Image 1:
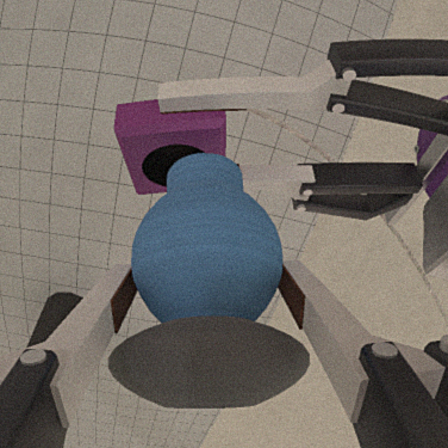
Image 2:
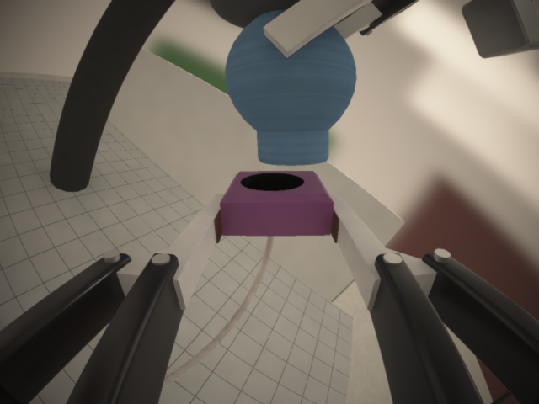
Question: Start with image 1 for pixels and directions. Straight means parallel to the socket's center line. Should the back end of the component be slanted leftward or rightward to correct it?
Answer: It should be slanted rightward.
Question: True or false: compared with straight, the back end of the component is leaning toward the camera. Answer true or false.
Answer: false
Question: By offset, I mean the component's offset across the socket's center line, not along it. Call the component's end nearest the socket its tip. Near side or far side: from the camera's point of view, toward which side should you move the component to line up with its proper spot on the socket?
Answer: Far side
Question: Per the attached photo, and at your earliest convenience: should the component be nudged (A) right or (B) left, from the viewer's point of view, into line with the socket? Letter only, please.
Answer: B
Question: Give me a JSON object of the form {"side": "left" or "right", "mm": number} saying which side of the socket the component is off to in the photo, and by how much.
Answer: {"side": "right", "mm": 10.2}
